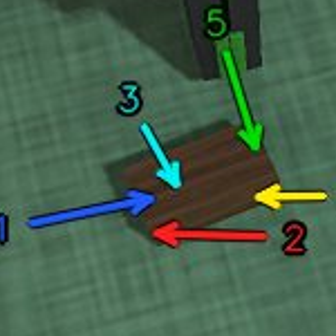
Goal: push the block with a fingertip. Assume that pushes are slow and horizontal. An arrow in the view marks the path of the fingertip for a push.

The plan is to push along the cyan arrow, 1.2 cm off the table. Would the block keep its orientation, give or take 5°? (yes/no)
no
